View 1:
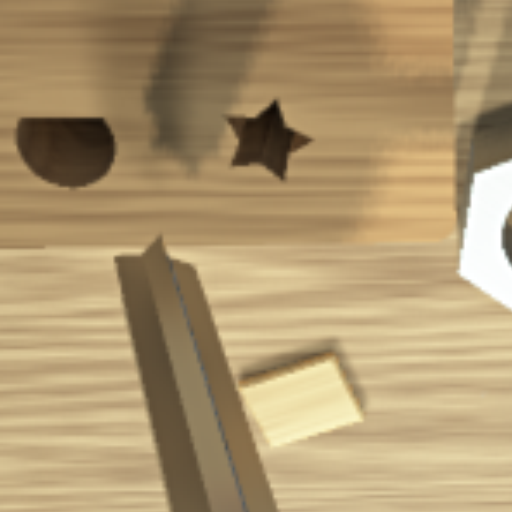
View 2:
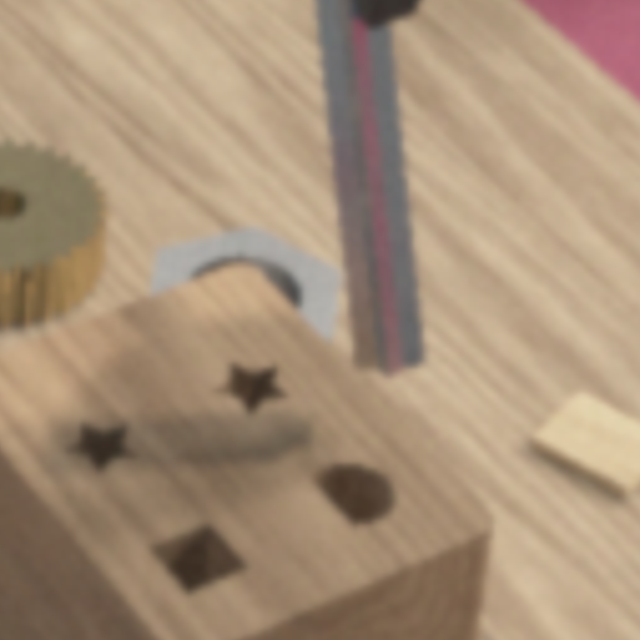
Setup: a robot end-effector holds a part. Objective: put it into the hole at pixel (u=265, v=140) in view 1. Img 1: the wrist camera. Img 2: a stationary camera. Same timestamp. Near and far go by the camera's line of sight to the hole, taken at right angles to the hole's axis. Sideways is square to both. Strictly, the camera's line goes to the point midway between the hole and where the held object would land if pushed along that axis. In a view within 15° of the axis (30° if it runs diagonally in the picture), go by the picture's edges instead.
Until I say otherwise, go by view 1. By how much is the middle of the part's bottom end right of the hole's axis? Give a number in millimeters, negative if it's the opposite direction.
-8.8
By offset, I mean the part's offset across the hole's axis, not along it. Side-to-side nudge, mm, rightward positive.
8.8 mm
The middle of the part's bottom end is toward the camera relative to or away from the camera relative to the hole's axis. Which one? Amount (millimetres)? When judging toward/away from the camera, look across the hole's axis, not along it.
away, 19.2 mm
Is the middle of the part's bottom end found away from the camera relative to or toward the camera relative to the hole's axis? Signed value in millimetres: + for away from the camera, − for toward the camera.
19.2
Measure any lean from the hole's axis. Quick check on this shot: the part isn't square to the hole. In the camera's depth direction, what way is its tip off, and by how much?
Away from the camera, 7°
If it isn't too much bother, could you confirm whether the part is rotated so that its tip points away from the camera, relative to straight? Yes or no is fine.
Yes
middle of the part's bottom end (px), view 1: (152,271)
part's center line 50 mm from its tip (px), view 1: (212,490)
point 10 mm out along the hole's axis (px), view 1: (257,171)
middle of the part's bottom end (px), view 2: (390,362)
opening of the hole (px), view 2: (252,386)
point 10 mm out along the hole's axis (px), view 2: (256,337)
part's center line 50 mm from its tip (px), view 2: (358,59)
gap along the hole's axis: 10.7 mm
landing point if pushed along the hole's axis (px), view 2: (384,414)
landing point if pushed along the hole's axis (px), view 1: (166,235)
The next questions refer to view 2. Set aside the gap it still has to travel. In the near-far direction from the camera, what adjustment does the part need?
Move it farther from the camera.
